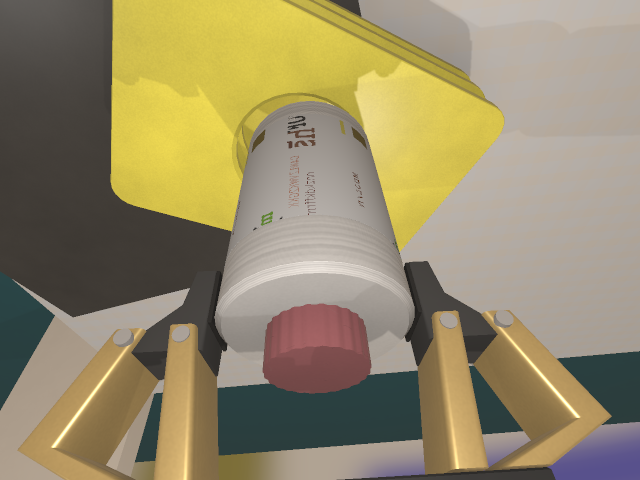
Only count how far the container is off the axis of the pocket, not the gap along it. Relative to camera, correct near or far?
Far

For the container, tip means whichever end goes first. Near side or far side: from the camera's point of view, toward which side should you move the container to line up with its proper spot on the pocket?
Far side

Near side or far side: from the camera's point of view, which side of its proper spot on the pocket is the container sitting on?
Near side

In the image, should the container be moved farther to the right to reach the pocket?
No

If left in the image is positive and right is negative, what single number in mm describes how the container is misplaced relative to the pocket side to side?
-5 mm
